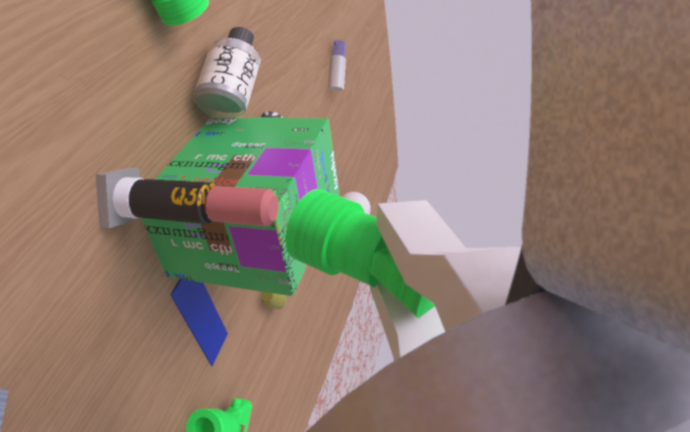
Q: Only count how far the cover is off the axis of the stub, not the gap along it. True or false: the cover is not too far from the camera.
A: True
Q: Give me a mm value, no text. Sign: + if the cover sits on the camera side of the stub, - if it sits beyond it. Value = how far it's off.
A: 12.9
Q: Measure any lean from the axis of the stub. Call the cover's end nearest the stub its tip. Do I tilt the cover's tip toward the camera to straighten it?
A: Yes.
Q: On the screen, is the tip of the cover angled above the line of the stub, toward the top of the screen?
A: Yes
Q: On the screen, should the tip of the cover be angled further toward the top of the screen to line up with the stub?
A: No
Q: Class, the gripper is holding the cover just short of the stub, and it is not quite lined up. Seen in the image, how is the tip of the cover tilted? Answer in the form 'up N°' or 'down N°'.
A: up 14°
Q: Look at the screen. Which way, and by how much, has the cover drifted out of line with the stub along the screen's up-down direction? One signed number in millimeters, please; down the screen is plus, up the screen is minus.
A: +4.2 mm
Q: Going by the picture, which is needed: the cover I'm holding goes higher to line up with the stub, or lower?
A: higher
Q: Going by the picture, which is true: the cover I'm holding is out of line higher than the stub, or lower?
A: lower
